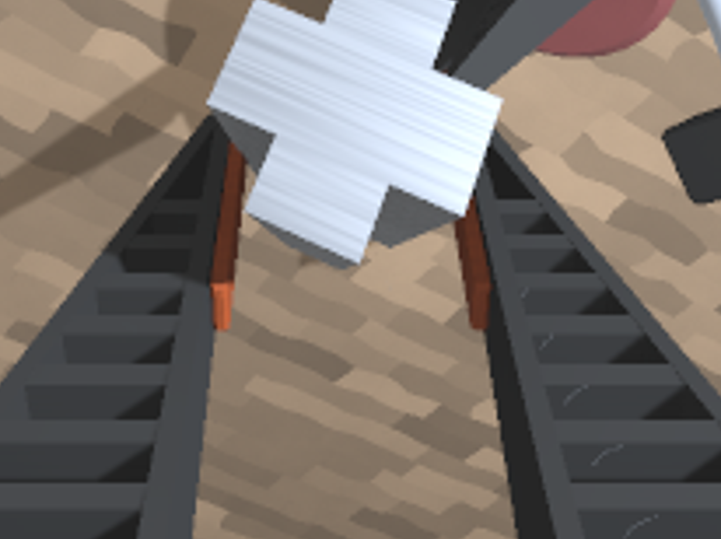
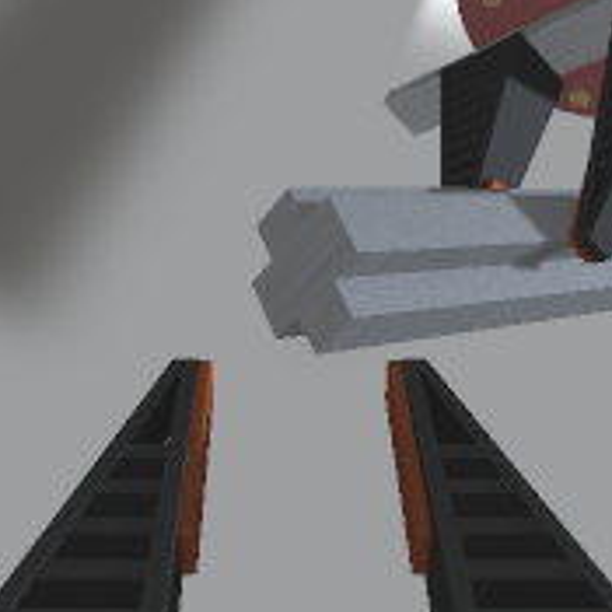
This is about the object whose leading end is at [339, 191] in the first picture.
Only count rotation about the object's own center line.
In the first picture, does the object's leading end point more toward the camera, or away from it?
Away
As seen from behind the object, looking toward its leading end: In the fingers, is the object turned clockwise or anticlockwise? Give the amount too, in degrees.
Clockwise, 23 degrees
